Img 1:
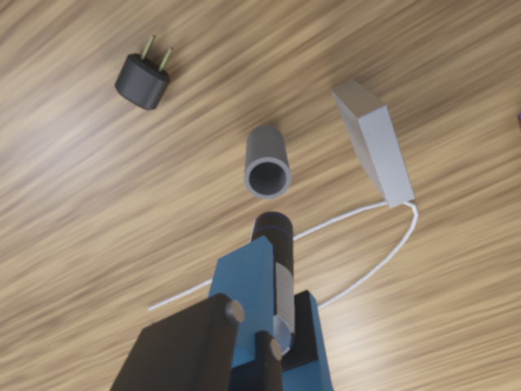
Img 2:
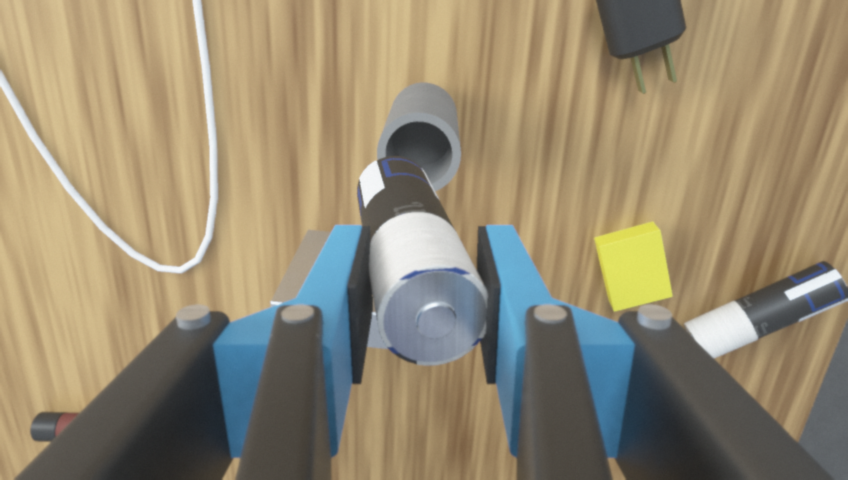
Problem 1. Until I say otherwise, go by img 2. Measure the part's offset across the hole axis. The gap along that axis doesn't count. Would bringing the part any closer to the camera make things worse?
Yes

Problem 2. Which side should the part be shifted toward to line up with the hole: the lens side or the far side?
the far side

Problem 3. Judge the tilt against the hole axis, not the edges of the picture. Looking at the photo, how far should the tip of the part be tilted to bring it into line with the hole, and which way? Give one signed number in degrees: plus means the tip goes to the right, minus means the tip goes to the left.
10°

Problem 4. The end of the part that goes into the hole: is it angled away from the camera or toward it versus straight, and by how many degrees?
Away from the camera, 2°

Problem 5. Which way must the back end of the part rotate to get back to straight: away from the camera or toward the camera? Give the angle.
Away from the camera, 2°

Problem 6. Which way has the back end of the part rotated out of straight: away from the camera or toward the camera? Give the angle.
Toward the camera, 2°

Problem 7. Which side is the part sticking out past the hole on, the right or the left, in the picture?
left

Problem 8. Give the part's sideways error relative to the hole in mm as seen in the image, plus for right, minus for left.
-6 mm

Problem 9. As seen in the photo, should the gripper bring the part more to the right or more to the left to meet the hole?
It should bring it more to the right.
